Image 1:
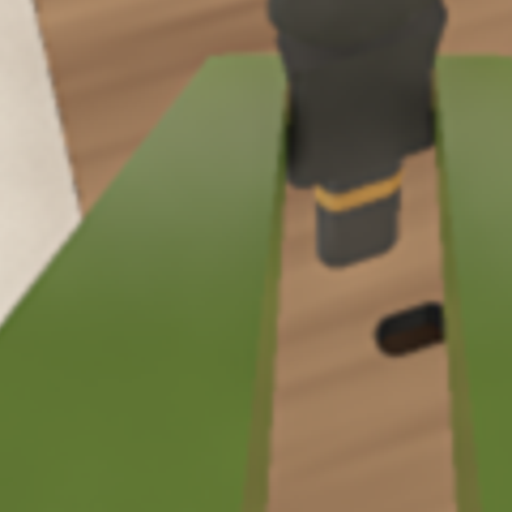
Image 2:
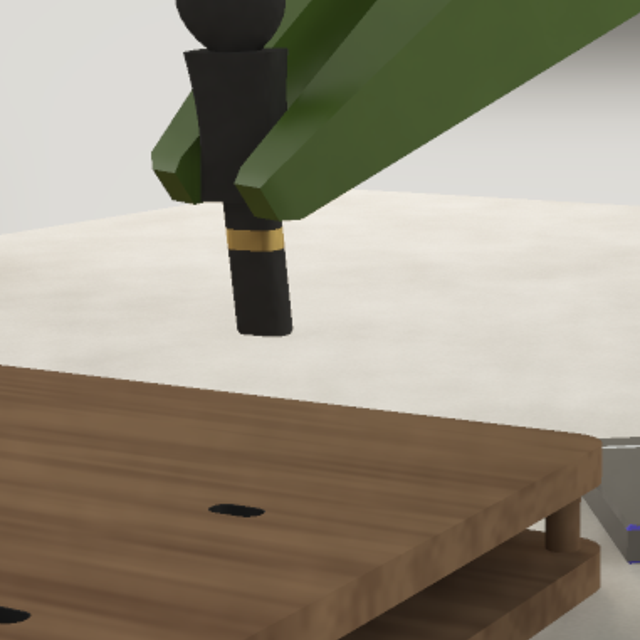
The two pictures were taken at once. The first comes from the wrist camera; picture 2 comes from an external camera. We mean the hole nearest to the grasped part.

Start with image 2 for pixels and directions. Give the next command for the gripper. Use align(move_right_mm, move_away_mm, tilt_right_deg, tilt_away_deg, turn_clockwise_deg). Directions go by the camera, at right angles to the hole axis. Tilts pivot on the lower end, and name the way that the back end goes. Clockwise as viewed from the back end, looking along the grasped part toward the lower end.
align(-4.4, 4.2, 3, 4, 1)
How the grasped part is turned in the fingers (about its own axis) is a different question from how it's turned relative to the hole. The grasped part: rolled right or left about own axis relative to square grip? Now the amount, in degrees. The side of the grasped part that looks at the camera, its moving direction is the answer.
right, 19°
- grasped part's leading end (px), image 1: [357, 243]
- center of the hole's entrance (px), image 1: [413, 329]
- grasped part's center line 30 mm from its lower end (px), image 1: [362, 39]
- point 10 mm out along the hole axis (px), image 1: [420, 287]
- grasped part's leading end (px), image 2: [265, 332]
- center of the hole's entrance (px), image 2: [236, 510]
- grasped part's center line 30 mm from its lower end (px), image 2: [236, 64]
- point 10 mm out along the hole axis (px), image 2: [232, 430]
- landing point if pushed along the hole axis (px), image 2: [274, 518]
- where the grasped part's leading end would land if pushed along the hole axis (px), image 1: [349, 341]
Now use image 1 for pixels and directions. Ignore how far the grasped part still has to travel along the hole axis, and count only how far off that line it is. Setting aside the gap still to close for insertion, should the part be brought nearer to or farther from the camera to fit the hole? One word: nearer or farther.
farther
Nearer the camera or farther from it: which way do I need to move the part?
Farther from it.
